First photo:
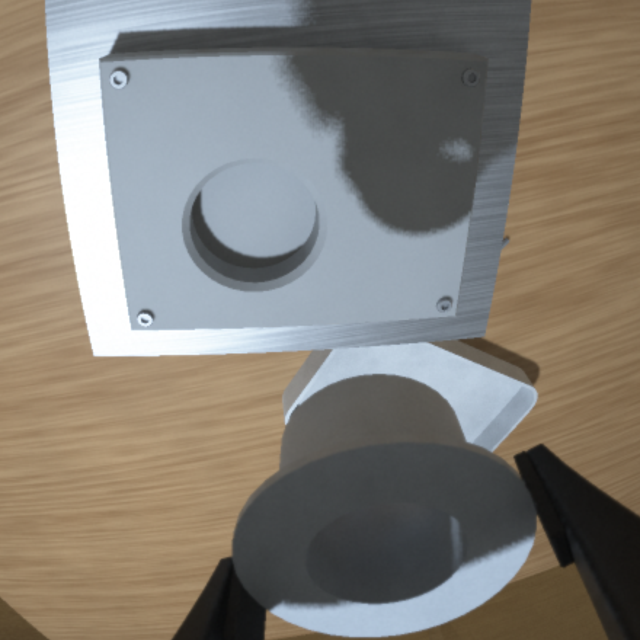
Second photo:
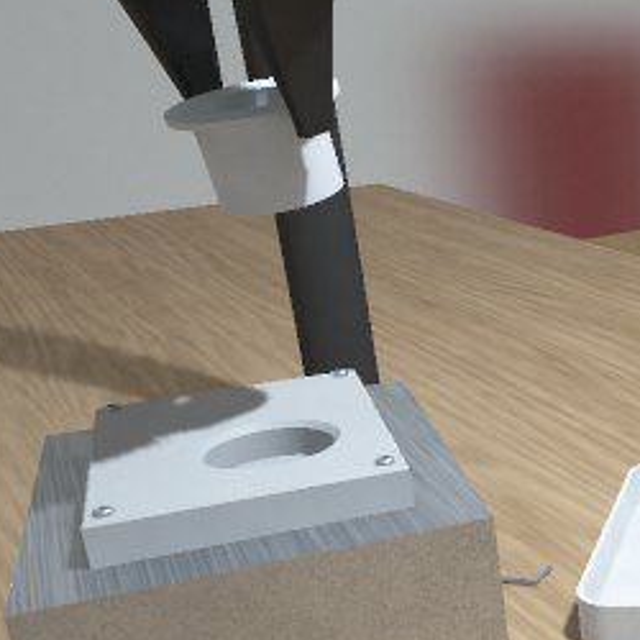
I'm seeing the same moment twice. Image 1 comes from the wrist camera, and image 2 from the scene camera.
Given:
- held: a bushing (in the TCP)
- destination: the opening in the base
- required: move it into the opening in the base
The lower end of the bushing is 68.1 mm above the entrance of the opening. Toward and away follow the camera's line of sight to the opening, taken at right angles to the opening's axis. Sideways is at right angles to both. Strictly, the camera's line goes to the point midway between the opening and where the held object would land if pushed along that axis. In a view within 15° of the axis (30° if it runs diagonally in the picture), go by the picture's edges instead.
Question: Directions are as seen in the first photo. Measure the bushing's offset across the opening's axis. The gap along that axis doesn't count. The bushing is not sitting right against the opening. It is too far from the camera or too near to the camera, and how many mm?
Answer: Too far from the camera, by 20.1 mm.

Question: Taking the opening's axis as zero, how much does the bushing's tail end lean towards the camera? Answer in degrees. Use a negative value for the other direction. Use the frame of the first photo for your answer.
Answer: 9

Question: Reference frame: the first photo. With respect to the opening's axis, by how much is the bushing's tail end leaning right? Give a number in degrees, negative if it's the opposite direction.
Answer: -5
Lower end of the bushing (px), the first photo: (372, 450)
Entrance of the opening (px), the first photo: (254, 228)
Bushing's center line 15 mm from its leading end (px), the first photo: (379, 502)
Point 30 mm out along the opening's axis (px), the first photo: (257, 282)
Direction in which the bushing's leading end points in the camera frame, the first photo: [0.00, -0.27, 0.96]
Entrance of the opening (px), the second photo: (268, 442)
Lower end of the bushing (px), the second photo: (283, 194)
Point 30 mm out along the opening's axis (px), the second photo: (249, 344)
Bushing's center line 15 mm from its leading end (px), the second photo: (266, 144)
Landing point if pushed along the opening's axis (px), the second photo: (321, 413)
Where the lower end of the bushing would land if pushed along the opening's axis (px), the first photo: (325, 279)

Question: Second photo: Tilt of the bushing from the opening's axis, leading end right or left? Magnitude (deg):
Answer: 8° right

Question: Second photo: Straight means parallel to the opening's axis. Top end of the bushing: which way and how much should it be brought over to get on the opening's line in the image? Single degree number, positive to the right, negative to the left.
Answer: 8°
